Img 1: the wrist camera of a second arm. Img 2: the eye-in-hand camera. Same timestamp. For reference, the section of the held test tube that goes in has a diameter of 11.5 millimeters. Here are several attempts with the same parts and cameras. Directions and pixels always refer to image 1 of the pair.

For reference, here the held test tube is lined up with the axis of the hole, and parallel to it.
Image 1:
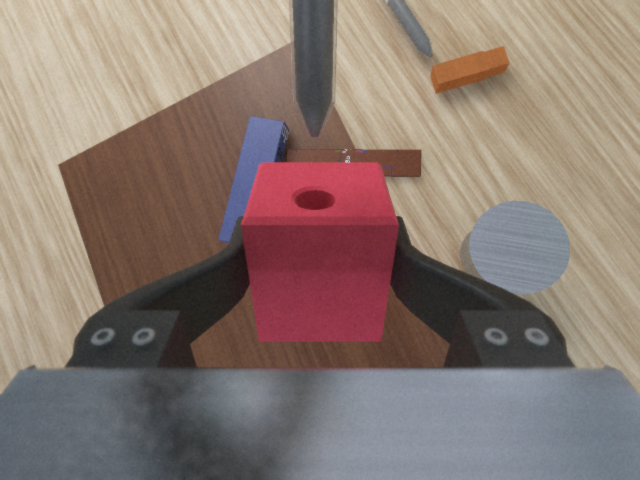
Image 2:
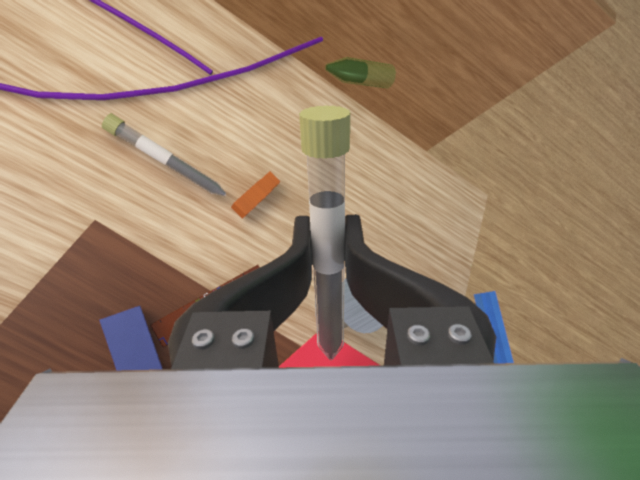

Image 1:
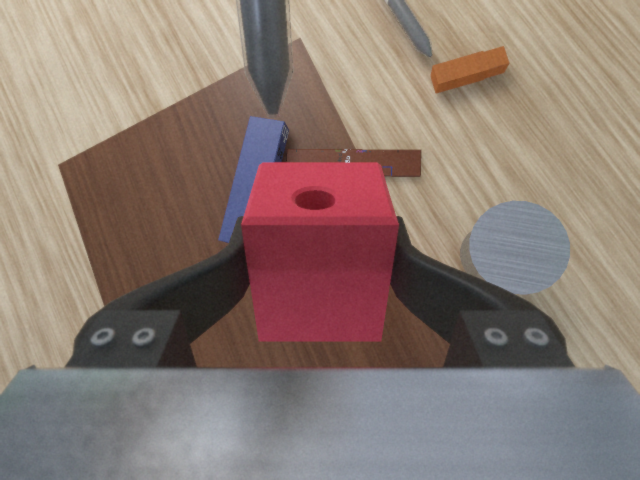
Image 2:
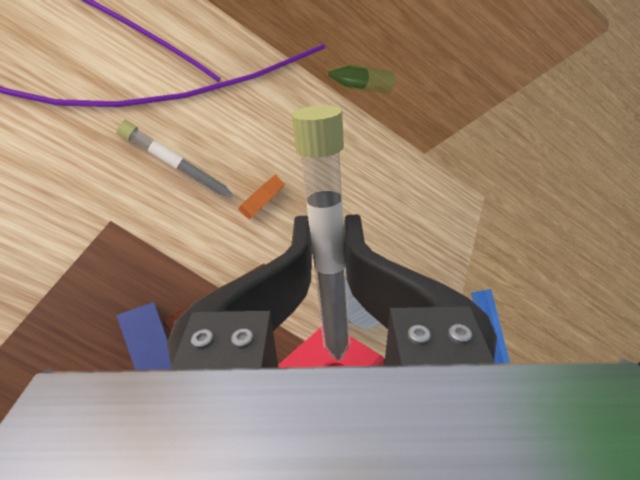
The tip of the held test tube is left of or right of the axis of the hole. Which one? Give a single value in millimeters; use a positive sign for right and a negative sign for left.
-11
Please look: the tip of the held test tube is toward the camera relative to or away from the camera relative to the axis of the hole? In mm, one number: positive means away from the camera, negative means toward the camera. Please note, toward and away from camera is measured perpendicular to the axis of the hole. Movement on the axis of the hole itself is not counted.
-9
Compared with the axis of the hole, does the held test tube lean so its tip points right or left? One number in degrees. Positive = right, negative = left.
1
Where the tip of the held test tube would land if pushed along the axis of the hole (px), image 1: x=280, y=213
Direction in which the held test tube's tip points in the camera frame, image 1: [0.02, 0.83, 0.56]

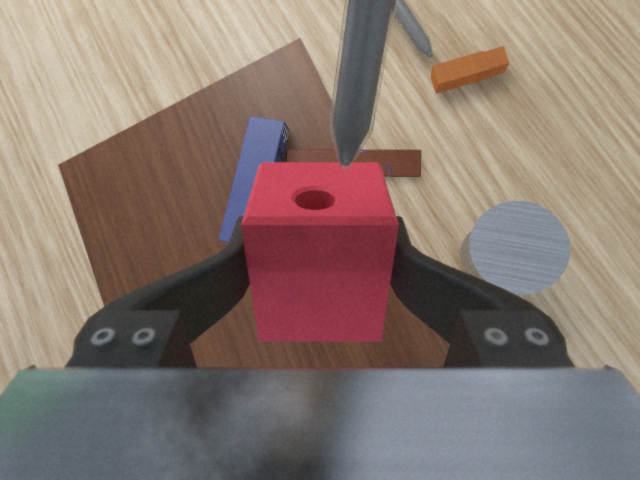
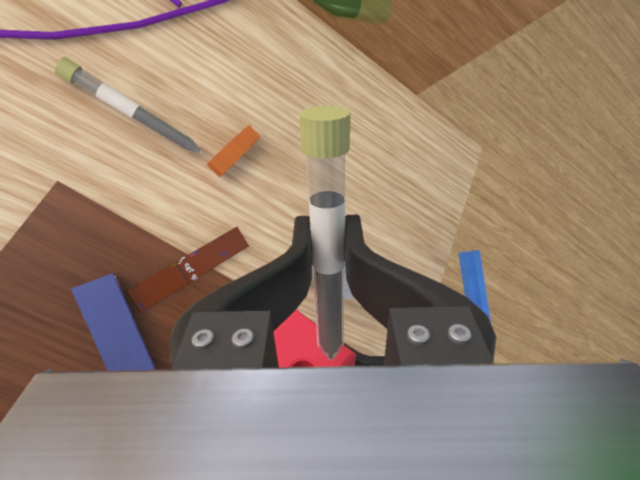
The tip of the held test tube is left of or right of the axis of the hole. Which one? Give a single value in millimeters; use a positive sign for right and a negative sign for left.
9
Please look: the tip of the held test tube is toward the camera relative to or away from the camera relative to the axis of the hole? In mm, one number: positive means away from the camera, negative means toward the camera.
-10
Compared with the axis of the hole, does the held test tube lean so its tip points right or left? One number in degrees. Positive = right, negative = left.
-7
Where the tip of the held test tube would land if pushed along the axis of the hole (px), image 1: x=342, y=214
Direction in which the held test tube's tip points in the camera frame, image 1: [-0.12, 0.87, 0.47]
